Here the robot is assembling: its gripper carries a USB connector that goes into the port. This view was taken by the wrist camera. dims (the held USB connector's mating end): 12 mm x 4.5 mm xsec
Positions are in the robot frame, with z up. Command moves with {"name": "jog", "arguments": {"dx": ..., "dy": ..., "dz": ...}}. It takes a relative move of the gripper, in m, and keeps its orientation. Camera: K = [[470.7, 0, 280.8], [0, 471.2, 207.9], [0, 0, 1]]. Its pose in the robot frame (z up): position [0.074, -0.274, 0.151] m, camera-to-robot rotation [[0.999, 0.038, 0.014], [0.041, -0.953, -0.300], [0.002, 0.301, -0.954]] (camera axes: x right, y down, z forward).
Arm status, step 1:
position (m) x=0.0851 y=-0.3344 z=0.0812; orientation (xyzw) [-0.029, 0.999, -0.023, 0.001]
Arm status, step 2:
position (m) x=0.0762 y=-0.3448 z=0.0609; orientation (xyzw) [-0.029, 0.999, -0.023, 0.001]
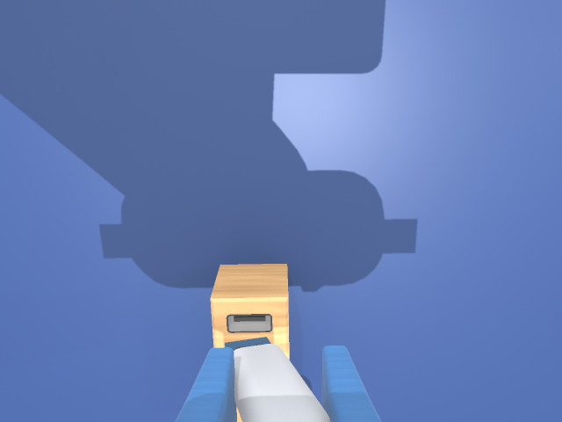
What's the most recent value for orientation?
[-0.029, 0.999, -0.023, 0.001]
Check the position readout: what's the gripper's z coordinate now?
0.0609
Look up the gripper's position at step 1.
x=0.0851 y=-0.3344 z=0.0812
